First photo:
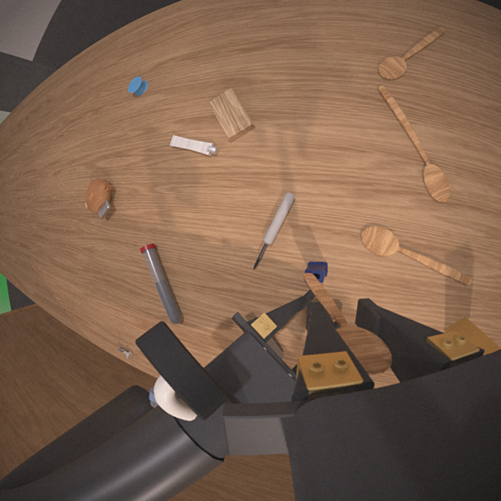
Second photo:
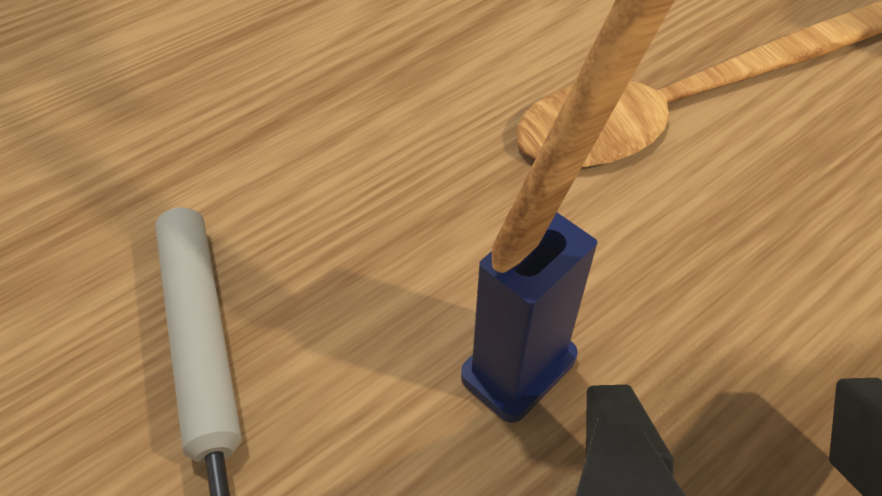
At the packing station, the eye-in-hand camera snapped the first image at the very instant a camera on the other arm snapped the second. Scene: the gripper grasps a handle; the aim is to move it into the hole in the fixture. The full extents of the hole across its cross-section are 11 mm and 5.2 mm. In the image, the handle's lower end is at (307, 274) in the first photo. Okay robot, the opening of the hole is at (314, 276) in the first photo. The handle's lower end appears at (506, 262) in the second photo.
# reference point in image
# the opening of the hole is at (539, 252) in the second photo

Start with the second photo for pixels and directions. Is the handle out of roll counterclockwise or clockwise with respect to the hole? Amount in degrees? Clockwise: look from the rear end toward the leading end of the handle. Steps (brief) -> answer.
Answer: Across its leading end, its midline runs from (500, 257) to (512, 267)
Matched to the hole, that would run from (500, 257) to (512, 267)
So it's rolled about 0°
So: 0°

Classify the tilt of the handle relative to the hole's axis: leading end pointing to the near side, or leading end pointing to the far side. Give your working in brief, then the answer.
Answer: If it were straight, the handle would be seen about 36° from end-on
It's seen about 51° from end-on
Its rear end leans 51 - 36 = 15° to the far side, so its leading end points to the near side
So: Near side

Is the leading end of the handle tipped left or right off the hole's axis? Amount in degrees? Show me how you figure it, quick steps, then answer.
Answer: Leading end at (506, 262)
30 mm back along its center line: (590, 104)
If it were straight, that would be at (523, 122)
The difference has a component of 64.1 px right
At about 7.89 px/mm, that's 64.1 / 7.89 = 8.1 mm
Its rear end leans asin(8.1 / 30) = 16° that way, so its leading end points left
So: Left, 16°

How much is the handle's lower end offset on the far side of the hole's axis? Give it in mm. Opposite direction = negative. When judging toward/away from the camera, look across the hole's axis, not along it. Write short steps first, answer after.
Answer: The second photo: leading end at (506, 262), hole at (539, 252)
The first photo: leading end at (307, 274), hole at (314, 276)
Let g be the gap along the axis, d the offset away from the second photo's camera, and s the offset to the right in the second photo
s ≈ -4.9 mm
In the second photo it looks -2.5 mm out along the axis: 0.6 g + 0.8 d + 0.03 s = -2.5
In the first photo it looks 1.3 mm out along the axis: 0.22 g - 0.82 d + 0.52 s = 1.3
Solving: g = 1.7 mm, d = -4.2 mm
So: -4.2

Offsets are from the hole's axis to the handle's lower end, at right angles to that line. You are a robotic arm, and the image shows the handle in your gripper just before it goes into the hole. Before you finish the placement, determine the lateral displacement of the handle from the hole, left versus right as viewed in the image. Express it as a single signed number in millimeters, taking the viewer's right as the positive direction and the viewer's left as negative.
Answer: -4.9 mm

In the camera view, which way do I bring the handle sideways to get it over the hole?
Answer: To the right
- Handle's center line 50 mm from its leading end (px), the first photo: (322, 295)
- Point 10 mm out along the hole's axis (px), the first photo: (312, 278)
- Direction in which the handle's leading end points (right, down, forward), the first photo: [0.00, -0.23, 0.97]
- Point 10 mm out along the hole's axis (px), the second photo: (546, 212)
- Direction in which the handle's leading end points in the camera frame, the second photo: [-0.31, 0.70, 0.64]
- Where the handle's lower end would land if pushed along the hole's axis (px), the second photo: (505, 268)
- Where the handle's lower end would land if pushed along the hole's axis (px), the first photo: (307, 274)

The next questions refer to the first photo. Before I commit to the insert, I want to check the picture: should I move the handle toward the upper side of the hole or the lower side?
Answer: Move it toward the lower side in the picture.

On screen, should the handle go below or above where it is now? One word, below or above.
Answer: below
